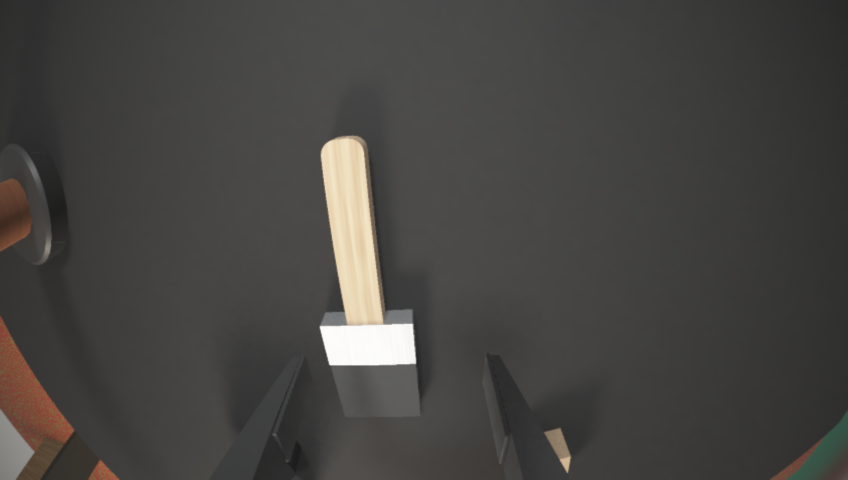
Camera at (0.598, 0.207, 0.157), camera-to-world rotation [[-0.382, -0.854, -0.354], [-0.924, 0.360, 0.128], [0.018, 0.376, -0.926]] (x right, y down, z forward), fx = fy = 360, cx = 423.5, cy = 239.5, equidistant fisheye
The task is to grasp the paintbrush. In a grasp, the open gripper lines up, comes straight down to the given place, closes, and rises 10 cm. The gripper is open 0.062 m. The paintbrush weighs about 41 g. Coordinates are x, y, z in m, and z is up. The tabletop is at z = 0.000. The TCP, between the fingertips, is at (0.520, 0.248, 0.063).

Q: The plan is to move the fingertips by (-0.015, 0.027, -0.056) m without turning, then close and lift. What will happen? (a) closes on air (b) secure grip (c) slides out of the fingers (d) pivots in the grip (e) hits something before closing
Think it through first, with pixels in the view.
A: Open fingertips: (307, 329) and (425, 329)
Their height above the table: 0.007 m
Way in: clear.
The fingers overlap it by 0.006 m from their tips.
Width at the pads: 0.046 m
Once gripped, the pads press on it head-on.
Weight: about 41 g
Center of mass: (368, 326), 0.002 m horizontally from the middle of where it's gripped
The pads can hold that.
Answer: b

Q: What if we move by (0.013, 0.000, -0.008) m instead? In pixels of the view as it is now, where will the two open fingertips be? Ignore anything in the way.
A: (295, 329) and (469, 328)

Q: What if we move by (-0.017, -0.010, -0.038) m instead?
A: (367, 334) and (502, 330)
